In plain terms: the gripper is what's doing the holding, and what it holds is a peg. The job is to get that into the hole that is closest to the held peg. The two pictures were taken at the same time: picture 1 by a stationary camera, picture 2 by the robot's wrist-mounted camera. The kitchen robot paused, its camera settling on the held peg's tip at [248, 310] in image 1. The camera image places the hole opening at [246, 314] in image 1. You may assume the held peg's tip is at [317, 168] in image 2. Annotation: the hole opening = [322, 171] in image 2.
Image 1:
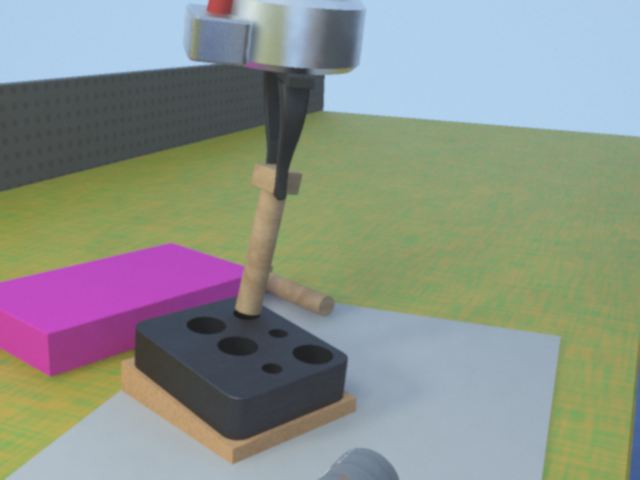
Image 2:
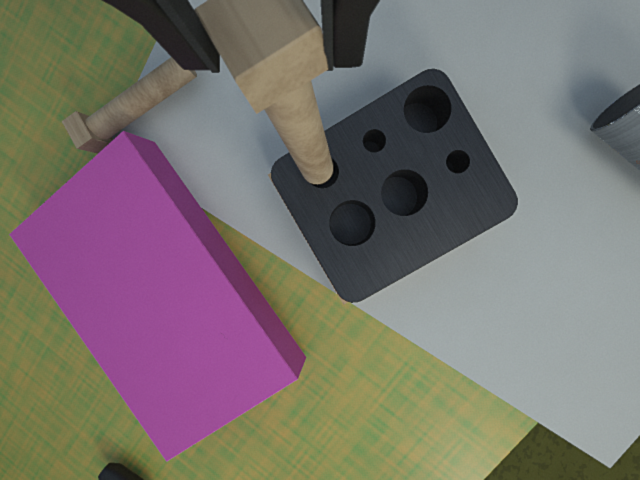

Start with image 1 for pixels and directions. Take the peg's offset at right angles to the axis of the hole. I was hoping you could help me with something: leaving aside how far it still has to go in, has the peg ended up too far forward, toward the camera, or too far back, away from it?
back
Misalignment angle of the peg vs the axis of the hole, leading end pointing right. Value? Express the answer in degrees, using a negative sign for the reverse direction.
-7
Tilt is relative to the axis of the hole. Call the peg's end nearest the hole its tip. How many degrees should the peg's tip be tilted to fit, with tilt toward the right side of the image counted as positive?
7°
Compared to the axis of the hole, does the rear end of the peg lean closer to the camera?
no
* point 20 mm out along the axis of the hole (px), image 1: [249, 284]
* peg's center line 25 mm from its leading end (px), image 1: [256, 272]
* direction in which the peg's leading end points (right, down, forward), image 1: [-0.22, 0.95, 0.23]
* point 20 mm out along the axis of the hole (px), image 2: [320, 162]
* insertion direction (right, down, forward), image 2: [0.05, -0.03, 1.00]
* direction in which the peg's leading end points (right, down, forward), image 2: [0.13, 0.11, 0.98]
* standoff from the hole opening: 1 mm
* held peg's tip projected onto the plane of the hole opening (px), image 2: [317, 169]
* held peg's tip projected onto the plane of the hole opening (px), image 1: [247, 312]
